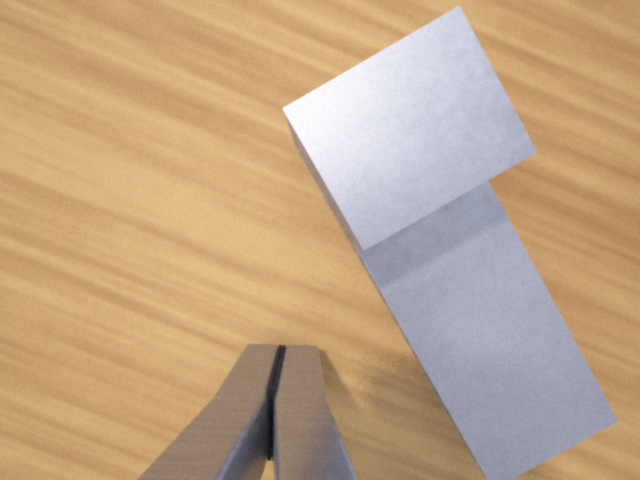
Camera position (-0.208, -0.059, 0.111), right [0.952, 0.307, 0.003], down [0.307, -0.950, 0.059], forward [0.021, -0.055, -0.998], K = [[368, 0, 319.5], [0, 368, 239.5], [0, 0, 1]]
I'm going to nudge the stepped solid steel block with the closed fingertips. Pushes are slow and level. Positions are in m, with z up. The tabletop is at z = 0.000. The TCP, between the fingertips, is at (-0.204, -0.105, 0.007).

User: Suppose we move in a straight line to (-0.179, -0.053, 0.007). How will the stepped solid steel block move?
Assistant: It slides along with almost no turn.

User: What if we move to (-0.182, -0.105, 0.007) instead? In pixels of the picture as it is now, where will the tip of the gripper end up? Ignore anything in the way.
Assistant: (354, 395)
